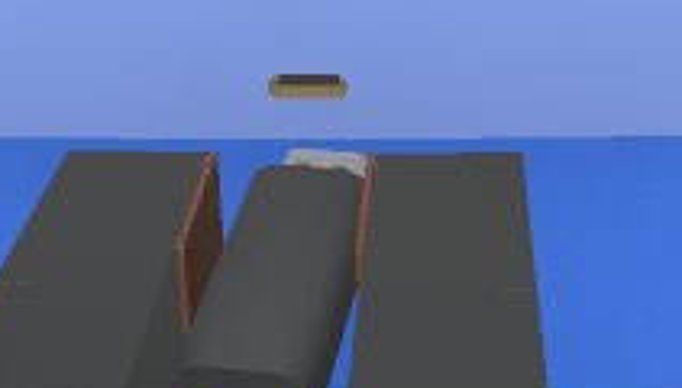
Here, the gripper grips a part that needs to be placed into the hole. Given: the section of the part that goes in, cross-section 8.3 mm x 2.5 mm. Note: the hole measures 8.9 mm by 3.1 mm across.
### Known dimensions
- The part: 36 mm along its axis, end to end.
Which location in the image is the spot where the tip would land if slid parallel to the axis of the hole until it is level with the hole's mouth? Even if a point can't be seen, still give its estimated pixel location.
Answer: (342, 73)
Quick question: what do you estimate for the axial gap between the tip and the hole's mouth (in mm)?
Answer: 16.7 mm
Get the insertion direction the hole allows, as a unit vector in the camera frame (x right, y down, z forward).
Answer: [-0.03, -0.45, 0.89]
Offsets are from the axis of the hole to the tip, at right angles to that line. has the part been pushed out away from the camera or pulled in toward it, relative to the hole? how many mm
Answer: pulled in toward the camera, 2.6 mm
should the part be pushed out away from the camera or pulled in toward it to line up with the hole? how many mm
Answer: pushed out away from the camera, 2.6 mm
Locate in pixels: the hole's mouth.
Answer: (307, 86)
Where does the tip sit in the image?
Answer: (327, 159)
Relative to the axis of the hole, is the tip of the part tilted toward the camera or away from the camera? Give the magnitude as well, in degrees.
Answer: Toward, 1°
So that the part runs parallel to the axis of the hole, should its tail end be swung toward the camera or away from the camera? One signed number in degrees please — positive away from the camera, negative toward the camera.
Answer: -1
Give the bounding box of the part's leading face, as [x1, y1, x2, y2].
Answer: [287, 147, 368, 172]
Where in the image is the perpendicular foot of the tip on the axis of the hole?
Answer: (289, 174)
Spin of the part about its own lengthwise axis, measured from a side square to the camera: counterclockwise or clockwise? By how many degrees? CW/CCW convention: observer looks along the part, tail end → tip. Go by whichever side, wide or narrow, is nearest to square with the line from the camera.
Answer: Counterclockwise, 19°
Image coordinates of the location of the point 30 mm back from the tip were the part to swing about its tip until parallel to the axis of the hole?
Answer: (294, 360)
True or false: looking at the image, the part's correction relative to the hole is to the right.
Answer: False
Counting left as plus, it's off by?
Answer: -3.5 mm
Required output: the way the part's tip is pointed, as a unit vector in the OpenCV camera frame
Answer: [0.07, -0.45, 0.89]
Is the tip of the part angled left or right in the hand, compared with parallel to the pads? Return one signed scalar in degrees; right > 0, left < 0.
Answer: +7
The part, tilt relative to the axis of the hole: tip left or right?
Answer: Right
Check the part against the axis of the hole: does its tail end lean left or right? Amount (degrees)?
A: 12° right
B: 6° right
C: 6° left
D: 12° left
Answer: C
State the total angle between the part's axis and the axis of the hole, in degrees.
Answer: 6°
